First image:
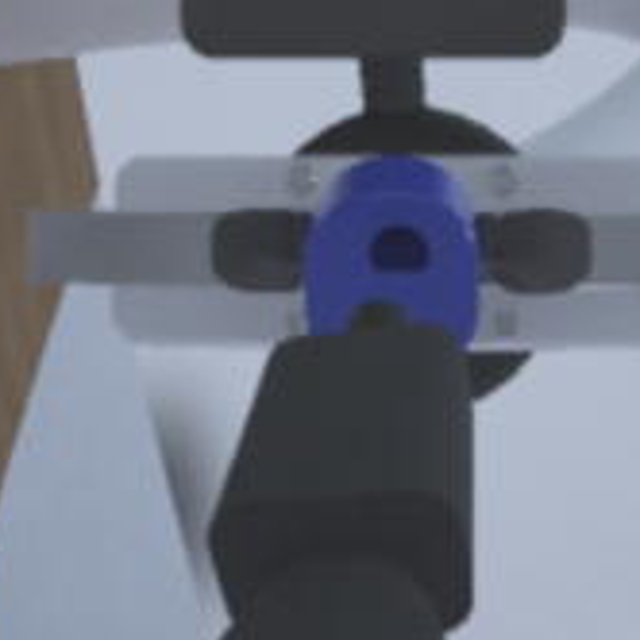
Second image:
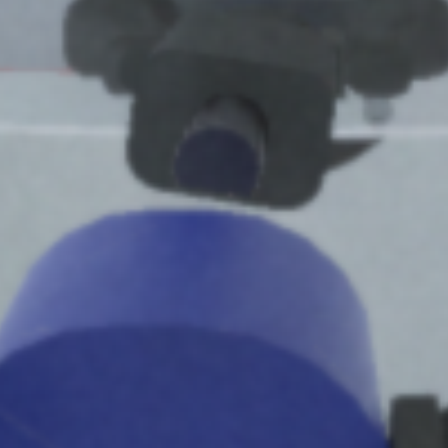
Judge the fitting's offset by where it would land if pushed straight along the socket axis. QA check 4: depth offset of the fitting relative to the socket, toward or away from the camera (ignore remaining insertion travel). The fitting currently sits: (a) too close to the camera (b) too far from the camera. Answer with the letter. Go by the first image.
a
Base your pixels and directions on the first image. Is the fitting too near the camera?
Yes
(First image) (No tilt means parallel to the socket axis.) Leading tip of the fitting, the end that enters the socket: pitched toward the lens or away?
Toward the lens
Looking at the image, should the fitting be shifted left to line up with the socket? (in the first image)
No
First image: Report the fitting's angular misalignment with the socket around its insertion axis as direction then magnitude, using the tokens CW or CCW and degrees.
CCW 8.5
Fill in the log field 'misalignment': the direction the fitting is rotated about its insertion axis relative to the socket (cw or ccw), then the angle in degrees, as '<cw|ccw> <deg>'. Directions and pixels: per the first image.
ccw 8.5
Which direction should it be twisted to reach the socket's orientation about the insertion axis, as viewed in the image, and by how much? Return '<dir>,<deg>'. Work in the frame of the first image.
clockwise,8.5
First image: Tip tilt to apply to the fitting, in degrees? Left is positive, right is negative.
+1.7°
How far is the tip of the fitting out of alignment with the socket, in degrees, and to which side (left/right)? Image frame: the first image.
1.7 degrees, right
